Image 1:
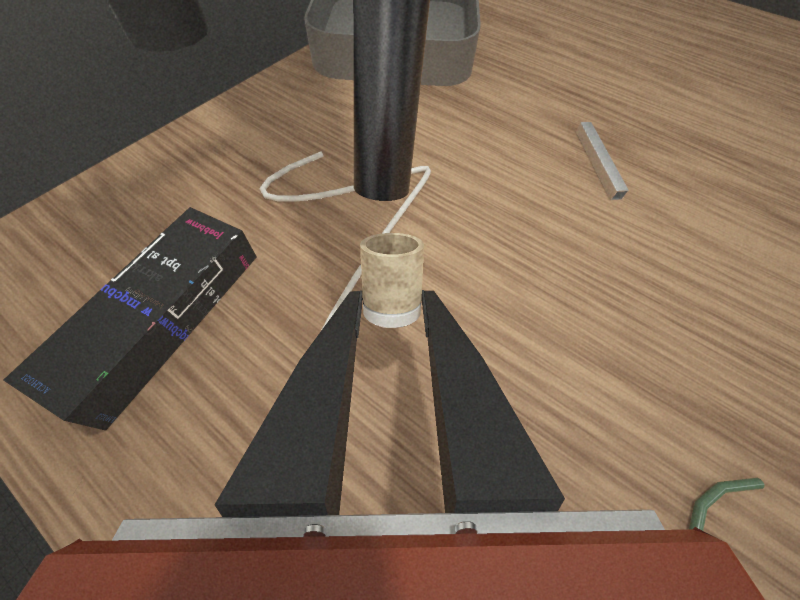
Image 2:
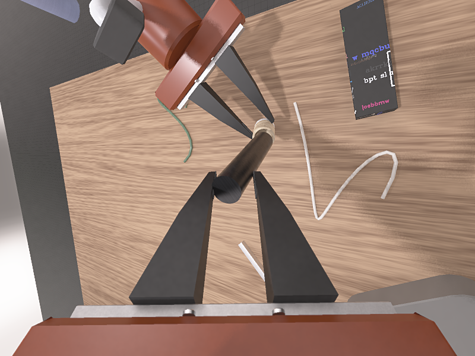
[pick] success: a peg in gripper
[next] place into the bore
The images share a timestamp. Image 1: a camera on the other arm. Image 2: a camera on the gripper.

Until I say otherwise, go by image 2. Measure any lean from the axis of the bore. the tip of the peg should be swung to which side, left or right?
left

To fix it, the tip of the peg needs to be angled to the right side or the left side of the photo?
It needs to be angled to the left side.

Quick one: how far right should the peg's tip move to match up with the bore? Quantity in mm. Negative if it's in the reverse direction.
-0.1

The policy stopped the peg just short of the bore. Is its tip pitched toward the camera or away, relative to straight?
Its tip is pitched away from the camera.

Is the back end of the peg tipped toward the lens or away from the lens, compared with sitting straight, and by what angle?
Toward the lens, 4°

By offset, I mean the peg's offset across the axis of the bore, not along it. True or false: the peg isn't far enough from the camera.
True

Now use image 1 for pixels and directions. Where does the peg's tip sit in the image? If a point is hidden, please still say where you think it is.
[381, 188]

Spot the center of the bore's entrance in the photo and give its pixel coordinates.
[392, 243]

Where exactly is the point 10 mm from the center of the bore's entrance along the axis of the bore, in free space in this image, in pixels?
[392, 222]

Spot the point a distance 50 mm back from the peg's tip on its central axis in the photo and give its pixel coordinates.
[389, 35]

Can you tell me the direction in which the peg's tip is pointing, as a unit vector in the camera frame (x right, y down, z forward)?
[-0.09, 0.74, 0.67]

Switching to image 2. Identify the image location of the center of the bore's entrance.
[263, 137]

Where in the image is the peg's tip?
[263, 141]

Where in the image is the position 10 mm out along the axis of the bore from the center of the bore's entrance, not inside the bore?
[263, 140]

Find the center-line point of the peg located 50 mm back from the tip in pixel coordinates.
[251, 156]

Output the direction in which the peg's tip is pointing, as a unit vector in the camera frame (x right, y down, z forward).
[0.33, -0.44, 0.84]

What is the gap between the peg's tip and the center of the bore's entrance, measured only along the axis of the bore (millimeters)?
25.5 mm

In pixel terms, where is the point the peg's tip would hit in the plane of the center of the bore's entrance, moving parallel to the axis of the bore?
[264, 133]

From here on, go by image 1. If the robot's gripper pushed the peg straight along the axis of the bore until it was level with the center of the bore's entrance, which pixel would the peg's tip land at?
[382, 247]

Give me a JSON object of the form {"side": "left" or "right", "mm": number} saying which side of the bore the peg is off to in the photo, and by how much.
{"side": "left", "mm": 4.3}

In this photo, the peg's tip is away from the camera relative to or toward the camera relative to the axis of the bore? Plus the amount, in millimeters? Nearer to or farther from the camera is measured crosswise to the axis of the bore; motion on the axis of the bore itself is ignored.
toward, 3.6 mm
